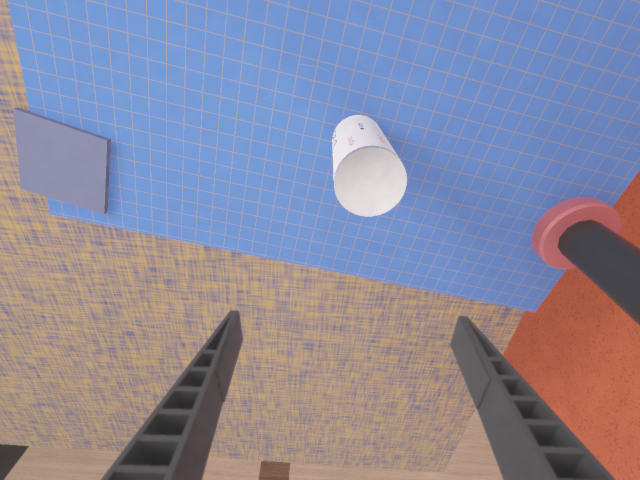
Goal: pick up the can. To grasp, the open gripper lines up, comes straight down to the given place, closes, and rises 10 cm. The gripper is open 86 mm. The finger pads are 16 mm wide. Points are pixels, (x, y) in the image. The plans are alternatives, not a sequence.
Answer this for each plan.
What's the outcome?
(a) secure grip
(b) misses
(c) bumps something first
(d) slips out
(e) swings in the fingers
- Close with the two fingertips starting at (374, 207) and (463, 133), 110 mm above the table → c
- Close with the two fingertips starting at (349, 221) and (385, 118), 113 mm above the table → a
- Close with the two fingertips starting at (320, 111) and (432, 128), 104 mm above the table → b
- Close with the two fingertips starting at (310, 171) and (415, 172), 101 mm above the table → a
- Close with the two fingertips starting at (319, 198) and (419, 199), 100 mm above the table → d
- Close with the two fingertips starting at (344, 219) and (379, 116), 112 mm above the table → a
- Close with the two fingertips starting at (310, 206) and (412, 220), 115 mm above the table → d
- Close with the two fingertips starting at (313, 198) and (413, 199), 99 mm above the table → d
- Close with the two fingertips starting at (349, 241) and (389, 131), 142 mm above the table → b
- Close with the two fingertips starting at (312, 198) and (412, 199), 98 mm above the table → d
